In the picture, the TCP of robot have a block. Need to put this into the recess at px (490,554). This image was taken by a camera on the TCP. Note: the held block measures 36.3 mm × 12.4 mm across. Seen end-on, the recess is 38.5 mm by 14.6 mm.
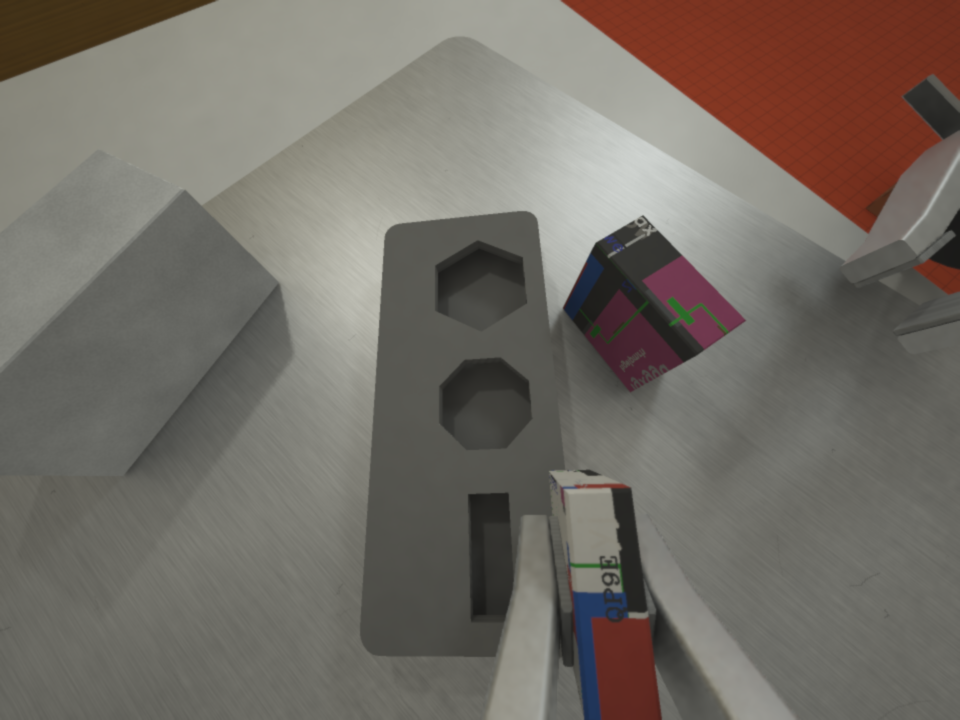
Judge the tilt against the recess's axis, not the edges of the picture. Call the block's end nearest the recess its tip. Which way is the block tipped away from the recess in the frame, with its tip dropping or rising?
rising

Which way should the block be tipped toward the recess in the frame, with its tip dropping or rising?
dropping

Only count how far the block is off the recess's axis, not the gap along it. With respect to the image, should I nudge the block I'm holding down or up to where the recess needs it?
down

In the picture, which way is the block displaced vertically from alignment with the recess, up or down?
Up

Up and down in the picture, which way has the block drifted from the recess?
Up

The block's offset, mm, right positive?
26.3 mm

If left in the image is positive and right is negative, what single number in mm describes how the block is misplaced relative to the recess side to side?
-26.3 mm

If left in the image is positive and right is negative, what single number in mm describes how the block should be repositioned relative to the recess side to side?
+26.3 mm
